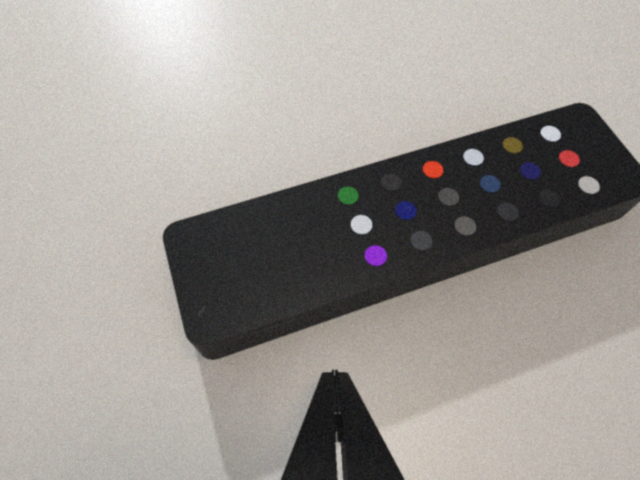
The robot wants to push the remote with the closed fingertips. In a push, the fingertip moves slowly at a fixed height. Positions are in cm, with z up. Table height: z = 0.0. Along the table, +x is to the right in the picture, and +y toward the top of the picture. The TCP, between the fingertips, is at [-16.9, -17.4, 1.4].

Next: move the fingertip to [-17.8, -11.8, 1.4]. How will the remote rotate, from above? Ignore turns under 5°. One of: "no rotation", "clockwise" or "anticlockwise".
clockwise

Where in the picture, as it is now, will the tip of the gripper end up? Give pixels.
[304, 214]

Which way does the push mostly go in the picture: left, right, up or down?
up
